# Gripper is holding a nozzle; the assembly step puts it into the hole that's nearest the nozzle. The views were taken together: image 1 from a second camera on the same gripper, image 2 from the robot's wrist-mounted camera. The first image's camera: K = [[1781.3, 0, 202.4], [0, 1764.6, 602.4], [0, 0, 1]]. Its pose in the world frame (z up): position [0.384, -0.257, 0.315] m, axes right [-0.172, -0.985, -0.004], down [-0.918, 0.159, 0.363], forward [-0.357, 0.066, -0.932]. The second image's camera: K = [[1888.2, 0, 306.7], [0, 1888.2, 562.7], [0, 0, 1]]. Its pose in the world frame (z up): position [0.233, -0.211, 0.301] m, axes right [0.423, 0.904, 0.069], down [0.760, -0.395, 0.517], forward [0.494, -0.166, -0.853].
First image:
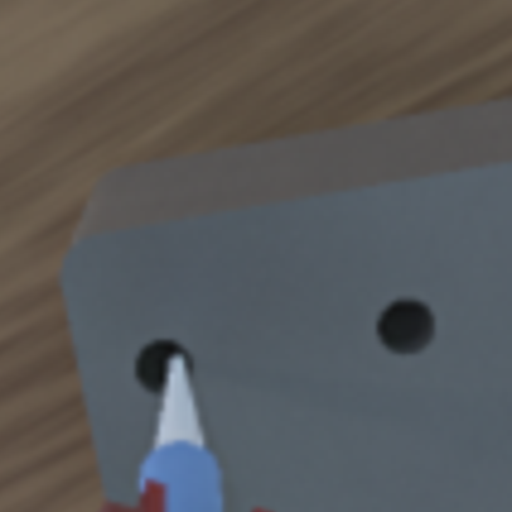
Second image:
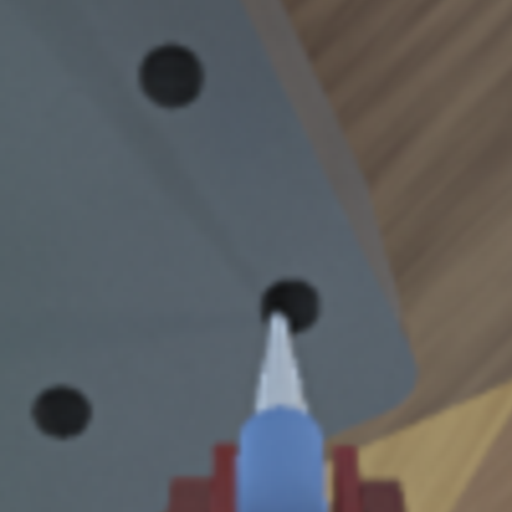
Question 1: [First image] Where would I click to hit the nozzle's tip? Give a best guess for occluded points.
(177, 361)

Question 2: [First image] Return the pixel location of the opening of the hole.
(163, 367)

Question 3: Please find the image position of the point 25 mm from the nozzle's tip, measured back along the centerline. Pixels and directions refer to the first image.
(179, 426)

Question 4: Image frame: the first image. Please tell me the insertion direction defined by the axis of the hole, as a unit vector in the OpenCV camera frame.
[0.00, -0.36, 0.93]

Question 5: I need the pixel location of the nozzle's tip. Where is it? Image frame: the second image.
(278, 318)

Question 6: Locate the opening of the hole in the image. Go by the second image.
(290, 306)

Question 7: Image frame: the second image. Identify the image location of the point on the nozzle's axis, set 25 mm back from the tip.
(279, 389)

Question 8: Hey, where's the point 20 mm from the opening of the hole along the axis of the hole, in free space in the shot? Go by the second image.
(300, 373)

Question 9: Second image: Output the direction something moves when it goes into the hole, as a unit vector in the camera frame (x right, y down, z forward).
[-0.07, -0.52, 0.85]

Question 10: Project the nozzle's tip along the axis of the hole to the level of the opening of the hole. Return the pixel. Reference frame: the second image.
(278, 317)

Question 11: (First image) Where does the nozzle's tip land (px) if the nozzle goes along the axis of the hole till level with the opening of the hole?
(177, 360)

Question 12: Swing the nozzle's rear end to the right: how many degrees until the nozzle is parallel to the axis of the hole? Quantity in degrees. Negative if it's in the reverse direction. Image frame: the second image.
2

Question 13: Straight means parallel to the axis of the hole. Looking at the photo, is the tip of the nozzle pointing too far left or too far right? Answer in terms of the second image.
It's pointing too far right.

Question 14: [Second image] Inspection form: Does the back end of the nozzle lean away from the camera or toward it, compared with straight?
The back end leans 5° toward the camera.

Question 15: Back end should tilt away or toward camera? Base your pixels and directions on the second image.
away

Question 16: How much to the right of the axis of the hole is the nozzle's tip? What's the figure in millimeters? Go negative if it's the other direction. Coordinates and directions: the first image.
1.9

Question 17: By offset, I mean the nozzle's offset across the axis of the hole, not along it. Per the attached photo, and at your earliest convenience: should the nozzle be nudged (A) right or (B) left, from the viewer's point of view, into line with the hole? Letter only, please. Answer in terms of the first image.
B
